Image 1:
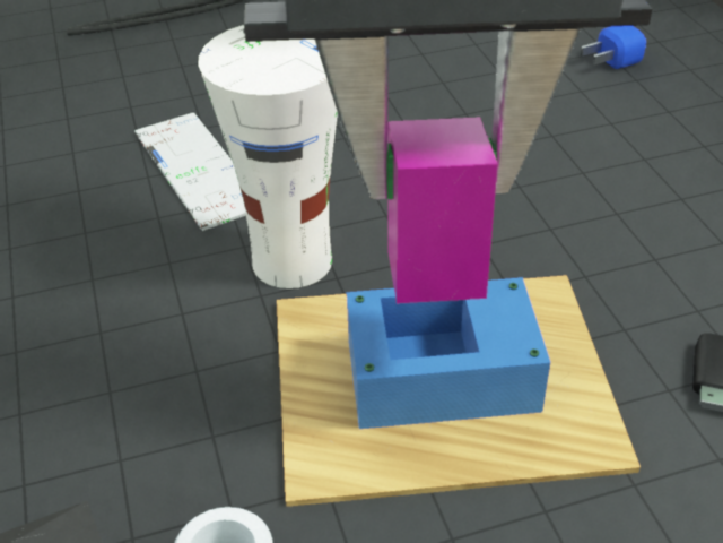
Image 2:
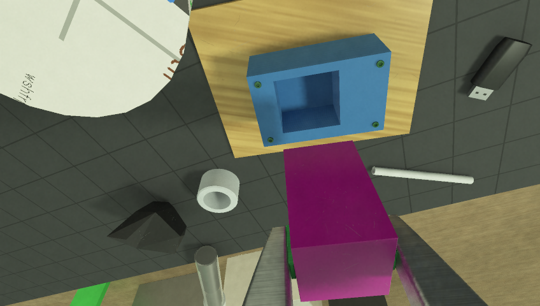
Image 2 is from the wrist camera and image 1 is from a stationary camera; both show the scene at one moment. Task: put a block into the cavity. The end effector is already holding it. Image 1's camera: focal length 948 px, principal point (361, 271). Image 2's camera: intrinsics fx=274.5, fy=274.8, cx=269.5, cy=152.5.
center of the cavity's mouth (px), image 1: (428, 324)
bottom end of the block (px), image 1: (435, 274)
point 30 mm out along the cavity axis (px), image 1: (430, 271)
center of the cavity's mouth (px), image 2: (308, 104)
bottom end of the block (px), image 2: (319, 171)
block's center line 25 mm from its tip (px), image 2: (327, 206)
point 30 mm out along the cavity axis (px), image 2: (315, 133)
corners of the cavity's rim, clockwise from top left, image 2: (273, 81), (339, 70), (340, 124), (283, 133)
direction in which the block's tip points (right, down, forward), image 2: [0.00, -0.57, 0.82]
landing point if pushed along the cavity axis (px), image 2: (310, 125)
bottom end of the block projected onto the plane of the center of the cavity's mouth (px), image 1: (432, 350)
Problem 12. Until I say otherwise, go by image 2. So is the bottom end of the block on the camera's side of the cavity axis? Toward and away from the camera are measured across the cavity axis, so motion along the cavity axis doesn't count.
no
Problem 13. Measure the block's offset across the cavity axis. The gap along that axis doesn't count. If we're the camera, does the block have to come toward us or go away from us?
toward us
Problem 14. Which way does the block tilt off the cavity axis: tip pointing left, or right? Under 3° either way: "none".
none
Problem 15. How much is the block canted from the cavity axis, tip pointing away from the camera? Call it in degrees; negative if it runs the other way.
5
